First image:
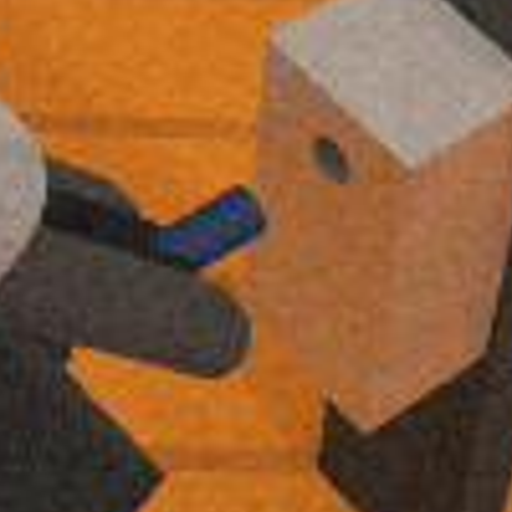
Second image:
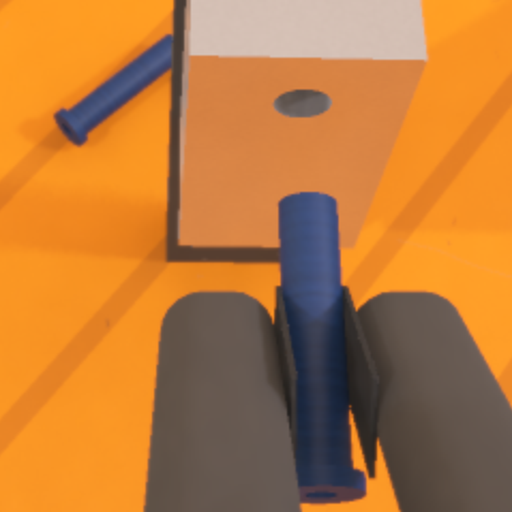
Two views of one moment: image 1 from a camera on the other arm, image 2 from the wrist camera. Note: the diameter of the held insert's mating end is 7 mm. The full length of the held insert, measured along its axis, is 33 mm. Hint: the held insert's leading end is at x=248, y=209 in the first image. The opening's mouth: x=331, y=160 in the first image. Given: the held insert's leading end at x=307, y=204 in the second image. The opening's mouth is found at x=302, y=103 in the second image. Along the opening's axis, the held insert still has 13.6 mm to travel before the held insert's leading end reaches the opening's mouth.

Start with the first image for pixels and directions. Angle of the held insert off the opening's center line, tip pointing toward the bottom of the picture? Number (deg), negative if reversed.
0
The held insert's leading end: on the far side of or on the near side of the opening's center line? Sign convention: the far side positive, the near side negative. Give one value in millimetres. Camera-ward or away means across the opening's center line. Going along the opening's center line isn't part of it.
0
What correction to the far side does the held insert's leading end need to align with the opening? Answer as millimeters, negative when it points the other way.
0
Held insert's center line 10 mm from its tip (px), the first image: x=186, y=246
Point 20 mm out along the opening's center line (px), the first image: x=209, y=233
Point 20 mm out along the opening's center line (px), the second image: x=310, y=255
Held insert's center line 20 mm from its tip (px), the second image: x=315, y=371
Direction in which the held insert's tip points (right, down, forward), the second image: [0.00, -0.86, 0.52]
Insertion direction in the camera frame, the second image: [0.00, -0.86, 0.52]
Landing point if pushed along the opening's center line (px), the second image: x=302, y=103
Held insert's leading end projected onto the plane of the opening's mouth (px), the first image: x=331, y=159
